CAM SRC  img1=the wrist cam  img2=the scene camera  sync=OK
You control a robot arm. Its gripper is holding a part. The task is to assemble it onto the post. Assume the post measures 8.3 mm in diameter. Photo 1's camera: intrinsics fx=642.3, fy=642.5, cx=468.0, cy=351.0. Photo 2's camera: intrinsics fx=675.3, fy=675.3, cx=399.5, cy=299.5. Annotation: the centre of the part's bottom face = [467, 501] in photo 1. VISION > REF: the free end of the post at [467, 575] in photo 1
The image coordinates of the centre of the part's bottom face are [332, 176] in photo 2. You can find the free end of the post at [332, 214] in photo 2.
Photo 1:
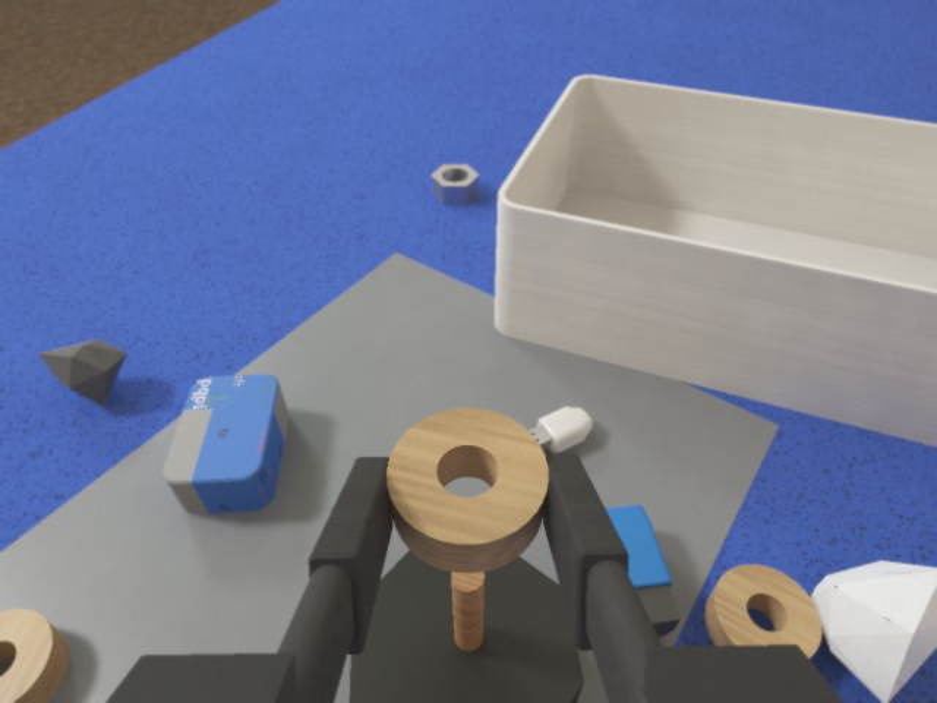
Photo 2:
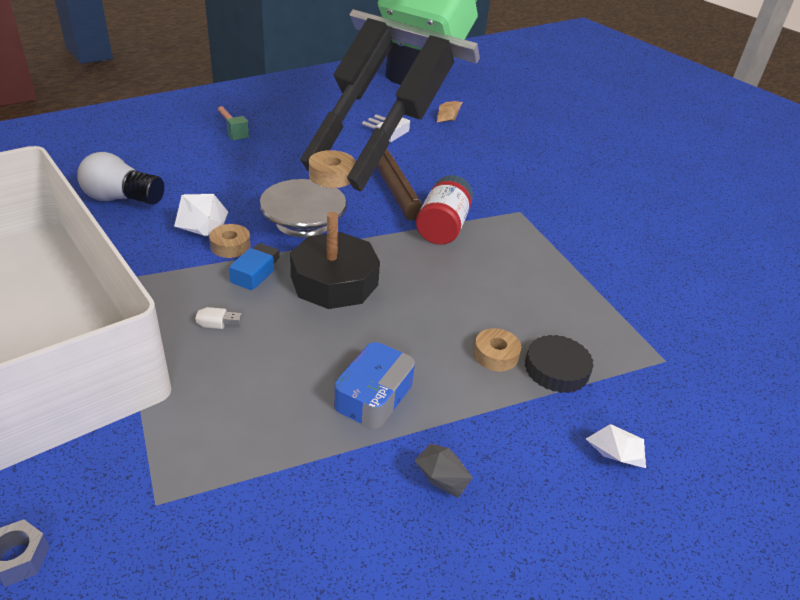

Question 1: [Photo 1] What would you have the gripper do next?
It's lined up and straight, so slide it straight on.
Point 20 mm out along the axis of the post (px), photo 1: [467, 535]
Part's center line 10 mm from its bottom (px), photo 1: [467, 475]
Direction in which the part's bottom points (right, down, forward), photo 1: [0.00, 0.71, 0.71]
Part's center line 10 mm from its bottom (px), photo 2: [332, 163]
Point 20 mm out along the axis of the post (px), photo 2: [332, 191]
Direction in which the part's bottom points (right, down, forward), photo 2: [-0.07, 0.77, 0.63]
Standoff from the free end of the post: 32.8 mm
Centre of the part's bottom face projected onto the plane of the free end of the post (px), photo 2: [331, 215]
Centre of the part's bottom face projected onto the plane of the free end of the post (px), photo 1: [468, 571]

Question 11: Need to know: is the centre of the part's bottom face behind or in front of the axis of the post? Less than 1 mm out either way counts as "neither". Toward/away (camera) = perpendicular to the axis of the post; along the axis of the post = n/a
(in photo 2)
neither

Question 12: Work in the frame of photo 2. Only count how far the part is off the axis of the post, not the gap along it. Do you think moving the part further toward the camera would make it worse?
Yes
